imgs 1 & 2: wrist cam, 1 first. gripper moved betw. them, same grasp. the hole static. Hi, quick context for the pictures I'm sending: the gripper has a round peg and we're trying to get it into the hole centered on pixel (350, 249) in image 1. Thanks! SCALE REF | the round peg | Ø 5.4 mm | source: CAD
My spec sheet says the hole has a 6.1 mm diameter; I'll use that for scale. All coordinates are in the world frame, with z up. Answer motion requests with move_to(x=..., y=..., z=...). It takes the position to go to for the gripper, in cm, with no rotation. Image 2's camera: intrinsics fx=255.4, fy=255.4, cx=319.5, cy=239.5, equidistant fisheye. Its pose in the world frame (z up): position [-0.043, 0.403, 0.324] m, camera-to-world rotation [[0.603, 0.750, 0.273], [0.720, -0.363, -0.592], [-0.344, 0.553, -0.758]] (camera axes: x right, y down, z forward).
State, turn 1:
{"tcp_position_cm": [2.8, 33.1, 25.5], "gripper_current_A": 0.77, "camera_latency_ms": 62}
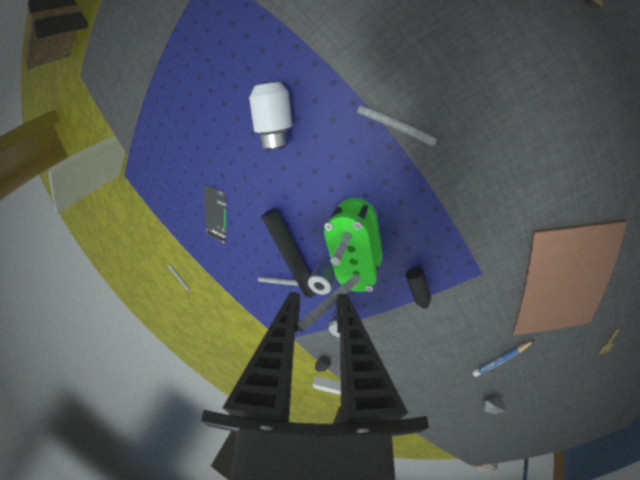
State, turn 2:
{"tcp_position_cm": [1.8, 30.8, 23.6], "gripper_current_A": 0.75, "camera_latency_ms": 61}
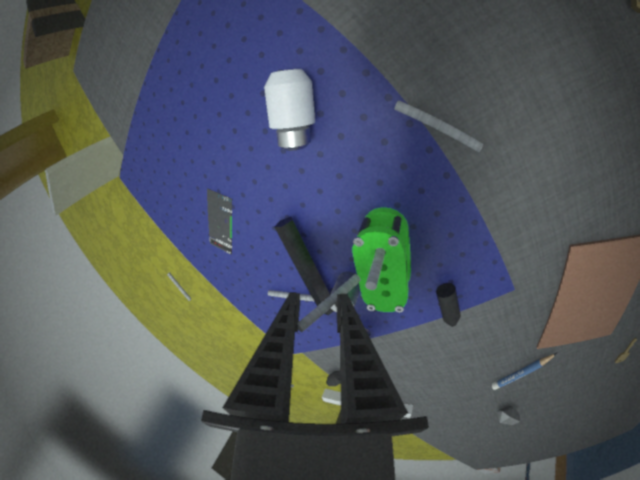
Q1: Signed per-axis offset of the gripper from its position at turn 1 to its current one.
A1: [-1.0, -2.3, -1.9]
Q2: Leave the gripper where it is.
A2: move_to(x=1.8, y=30.8, z=23.6)
